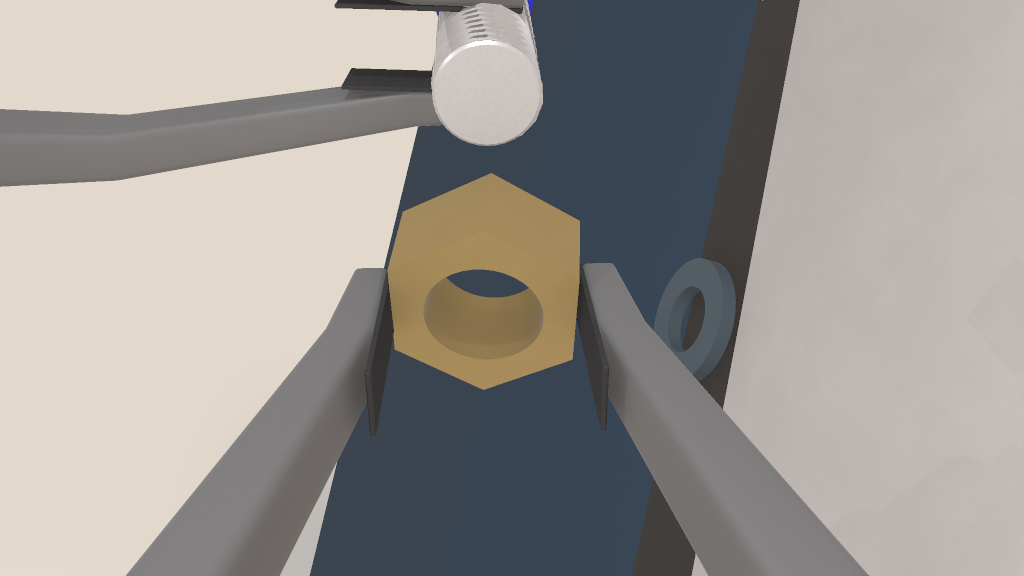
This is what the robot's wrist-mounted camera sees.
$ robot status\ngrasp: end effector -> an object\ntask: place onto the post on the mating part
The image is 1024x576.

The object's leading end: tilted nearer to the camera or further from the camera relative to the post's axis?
Nearer
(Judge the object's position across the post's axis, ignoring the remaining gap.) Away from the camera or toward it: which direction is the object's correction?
Toward the camera.
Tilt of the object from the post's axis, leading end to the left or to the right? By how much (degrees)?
6° right
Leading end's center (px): (491, 255)
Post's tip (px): (487, 96)
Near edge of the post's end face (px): (485, 44)
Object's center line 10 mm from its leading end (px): (486, 290)
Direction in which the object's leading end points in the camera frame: [0.06, -0.65, 0.76]
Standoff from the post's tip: 4.4 mm
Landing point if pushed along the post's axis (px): (490, 243)
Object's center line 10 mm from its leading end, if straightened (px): (492, 284)
